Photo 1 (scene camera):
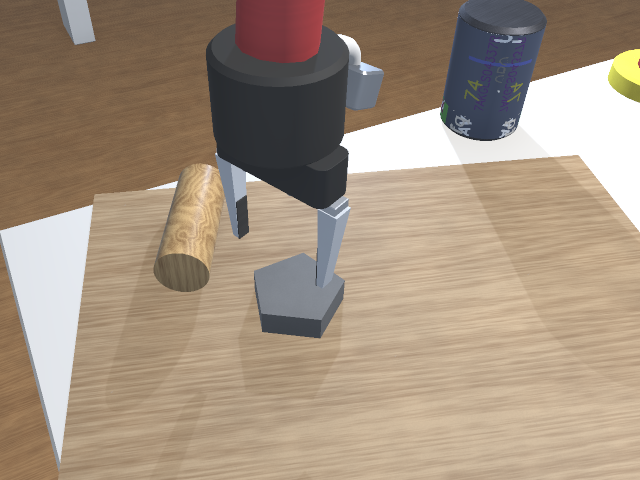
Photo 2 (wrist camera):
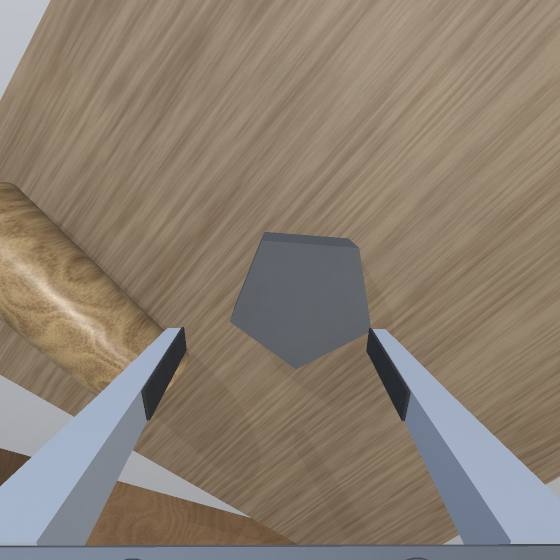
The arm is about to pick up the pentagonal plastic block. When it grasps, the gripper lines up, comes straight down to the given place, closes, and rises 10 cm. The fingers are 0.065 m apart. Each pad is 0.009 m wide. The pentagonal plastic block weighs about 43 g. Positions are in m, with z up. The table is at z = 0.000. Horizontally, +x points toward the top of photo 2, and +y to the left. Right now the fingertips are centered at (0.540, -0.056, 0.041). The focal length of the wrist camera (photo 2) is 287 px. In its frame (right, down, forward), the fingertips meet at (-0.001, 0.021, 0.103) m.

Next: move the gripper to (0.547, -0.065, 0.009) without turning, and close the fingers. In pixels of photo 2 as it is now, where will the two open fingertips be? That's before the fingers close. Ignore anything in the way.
(225, 287) and (369, 288)

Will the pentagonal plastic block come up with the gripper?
Yes.

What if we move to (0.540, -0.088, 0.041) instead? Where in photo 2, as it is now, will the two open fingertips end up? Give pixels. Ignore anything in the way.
(276, 338) and (457, 339)

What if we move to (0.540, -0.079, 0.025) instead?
(254, 317) and (412, 318)

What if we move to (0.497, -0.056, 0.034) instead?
(201, 416) and (352, 416)
